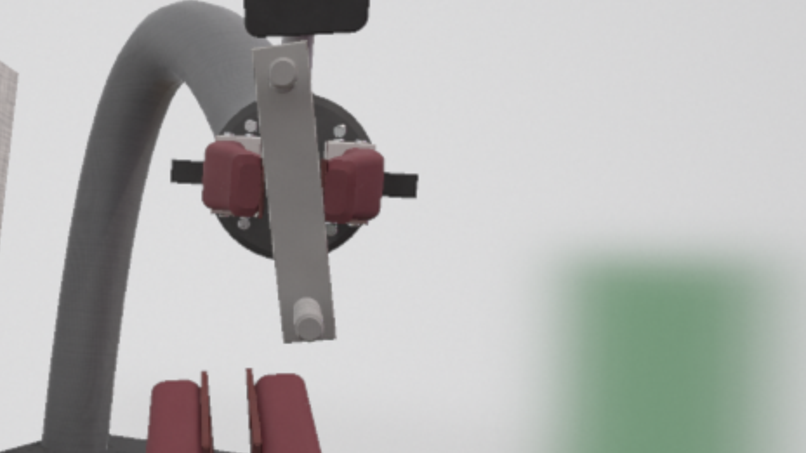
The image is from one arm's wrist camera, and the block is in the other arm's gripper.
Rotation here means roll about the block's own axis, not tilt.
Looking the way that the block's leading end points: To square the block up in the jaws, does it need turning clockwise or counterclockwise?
Counterclockwise
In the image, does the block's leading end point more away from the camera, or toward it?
Toward
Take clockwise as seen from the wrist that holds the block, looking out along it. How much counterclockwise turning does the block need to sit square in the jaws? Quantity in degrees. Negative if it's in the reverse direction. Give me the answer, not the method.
10
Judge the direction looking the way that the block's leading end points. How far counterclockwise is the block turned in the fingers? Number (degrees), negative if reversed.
-10
